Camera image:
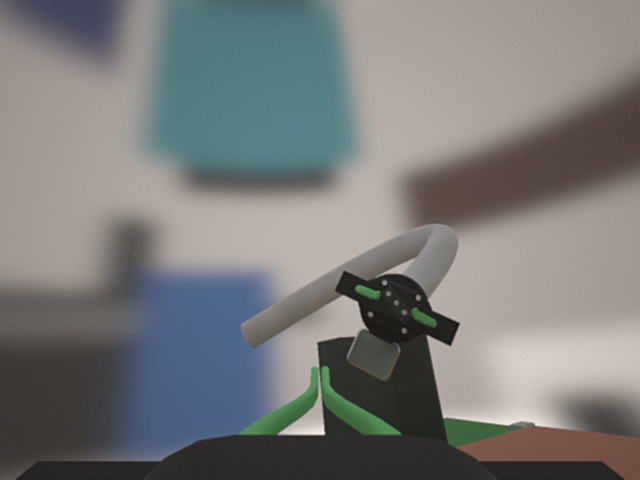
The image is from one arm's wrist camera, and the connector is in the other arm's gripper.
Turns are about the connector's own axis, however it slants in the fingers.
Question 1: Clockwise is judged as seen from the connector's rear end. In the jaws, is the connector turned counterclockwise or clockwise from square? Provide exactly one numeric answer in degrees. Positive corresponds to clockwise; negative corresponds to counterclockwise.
-26

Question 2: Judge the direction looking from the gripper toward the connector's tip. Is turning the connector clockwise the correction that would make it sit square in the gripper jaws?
Yes

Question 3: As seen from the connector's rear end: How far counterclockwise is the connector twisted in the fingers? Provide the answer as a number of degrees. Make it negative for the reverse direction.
26
